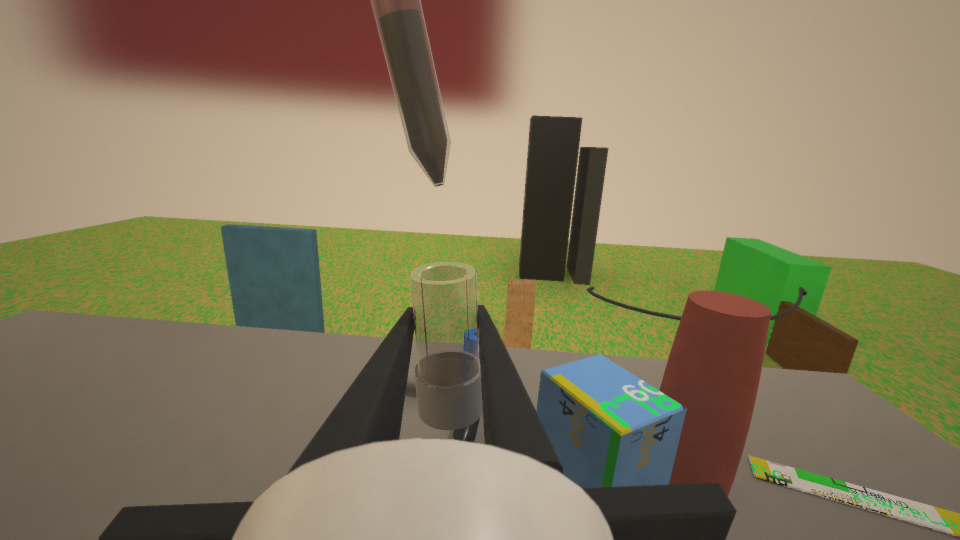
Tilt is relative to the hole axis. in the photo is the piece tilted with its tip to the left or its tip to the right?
right
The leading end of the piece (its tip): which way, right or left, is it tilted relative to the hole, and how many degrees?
Right, 10.1°
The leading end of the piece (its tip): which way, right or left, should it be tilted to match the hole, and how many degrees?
Left, 10.1°
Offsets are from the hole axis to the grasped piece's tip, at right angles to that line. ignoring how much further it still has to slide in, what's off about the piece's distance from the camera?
it's too close
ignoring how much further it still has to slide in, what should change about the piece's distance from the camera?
make it farther
